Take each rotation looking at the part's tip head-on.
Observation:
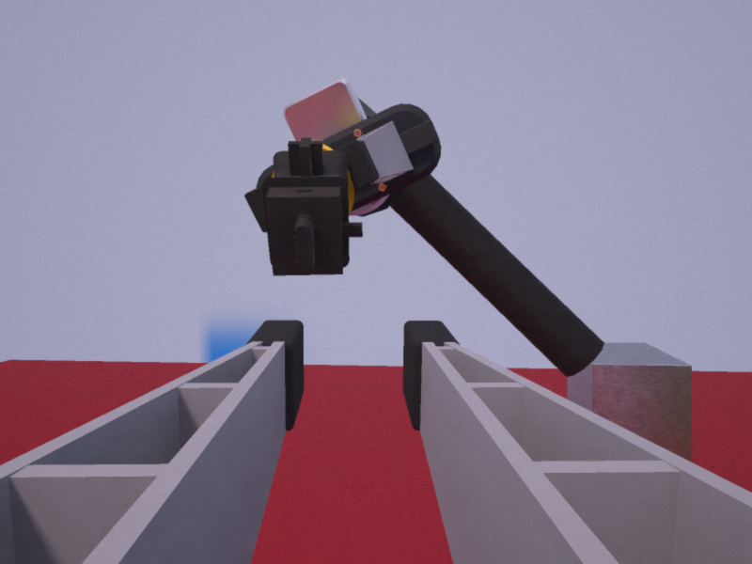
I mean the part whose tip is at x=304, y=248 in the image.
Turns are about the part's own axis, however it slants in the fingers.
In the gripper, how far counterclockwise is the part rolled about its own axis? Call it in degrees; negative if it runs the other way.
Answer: -25

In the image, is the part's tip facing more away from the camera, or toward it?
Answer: Toward
